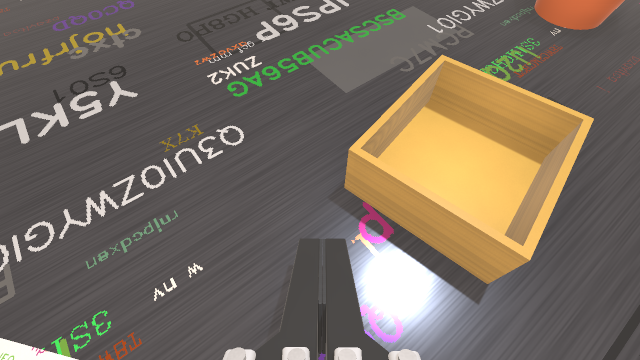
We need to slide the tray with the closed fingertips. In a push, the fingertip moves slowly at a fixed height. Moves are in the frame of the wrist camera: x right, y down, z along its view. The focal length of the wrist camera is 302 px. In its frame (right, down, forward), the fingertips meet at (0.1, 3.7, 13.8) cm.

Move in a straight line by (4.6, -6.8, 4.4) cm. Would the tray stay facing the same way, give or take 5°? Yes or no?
No

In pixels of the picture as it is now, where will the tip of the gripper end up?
(398, 128)

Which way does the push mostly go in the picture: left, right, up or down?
up

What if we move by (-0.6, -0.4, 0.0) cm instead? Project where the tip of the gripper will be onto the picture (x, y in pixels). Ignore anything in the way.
(310, 251)

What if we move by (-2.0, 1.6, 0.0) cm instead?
(278, 294)
